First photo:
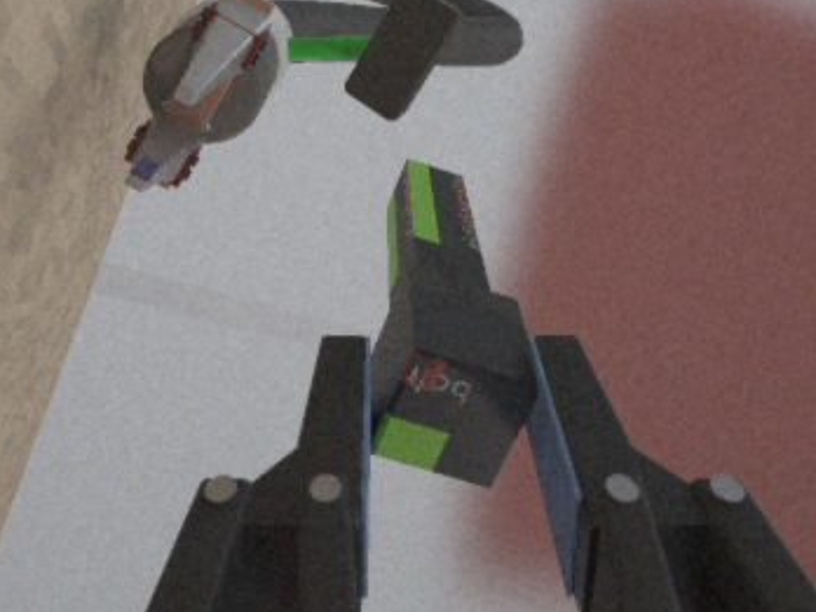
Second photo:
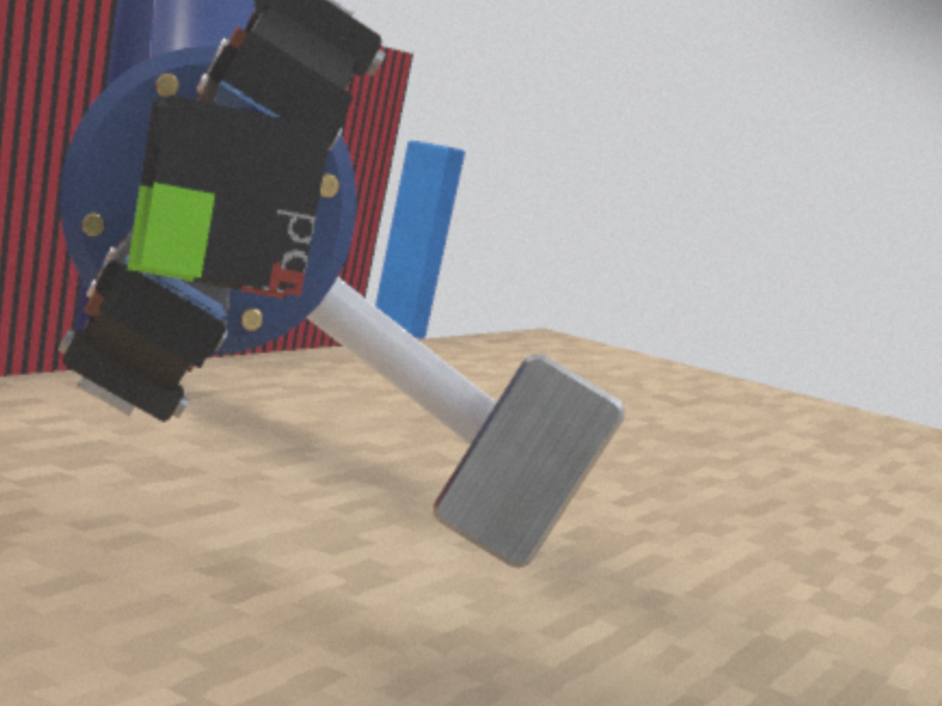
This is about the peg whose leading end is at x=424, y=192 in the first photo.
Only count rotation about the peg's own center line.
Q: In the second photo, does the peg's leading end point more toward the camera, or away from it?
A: Toward
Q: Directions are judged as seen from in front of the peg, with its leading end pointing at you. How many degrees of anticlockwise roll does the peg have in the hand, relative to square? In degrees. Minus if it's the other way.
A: 20
